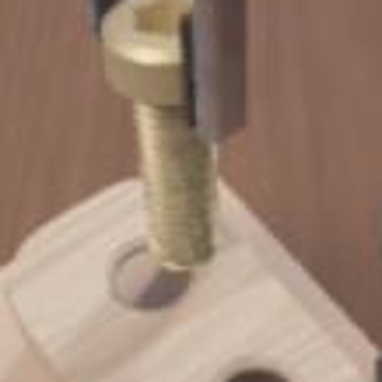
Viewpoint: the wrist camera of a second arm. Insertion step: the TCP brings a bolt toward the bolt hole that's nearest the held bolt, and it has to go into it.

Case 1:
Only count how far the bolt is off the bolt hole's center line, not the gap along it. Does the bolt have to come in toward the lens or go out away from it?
in
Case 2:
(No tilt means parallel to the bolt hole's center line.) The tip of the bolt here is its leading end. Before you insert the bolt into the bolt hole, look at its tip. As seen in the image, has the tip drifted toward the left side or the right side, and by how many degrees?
The left side, 2 degrees
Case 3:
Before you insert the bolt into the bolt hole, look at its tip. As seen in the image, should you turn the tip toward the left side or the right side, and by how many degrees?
The right side, 2 degrees
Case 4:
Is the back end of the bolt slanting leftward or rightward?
It slants rightward.
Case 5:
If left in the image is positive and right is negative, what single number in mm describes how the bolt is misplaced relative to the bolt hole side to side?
-8 mm
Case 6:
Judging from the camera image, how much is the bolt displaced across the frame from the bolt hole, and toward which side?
8 mm toward the right
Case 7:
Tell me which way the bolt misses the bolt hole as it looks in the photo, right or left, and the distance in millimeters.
Right, 8 millimeters
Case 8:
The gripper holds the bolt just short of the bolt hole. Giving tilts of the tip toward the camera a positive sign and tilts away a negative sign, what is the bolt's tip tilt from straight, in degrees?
+10°
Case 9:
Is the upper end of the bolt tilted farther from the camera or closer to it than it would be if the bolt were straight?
farther
